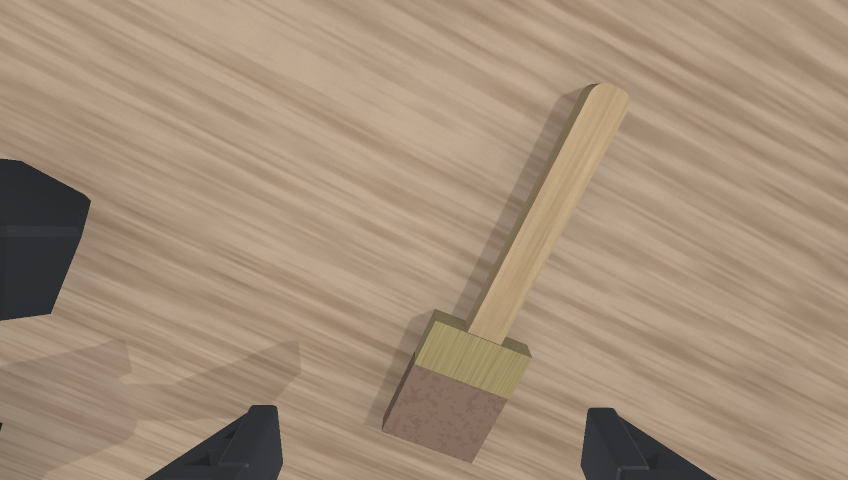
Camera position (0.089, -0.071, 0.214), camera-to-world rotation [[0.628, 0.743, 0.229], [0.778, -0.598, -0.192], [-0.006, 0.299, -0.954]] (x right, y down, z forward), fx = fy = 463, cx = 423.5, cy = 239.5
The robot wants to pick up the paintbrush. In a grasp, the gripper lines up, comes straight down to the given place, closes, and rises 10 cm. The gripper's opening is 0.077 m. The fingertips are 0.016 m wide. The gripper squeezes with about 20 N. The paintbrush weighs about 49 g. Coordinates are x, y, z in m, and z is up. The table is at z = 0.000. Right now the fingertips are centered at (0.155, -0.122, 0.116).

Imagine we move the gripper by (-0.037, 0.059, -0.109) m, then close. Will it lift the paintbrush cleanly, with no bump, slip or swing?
No.
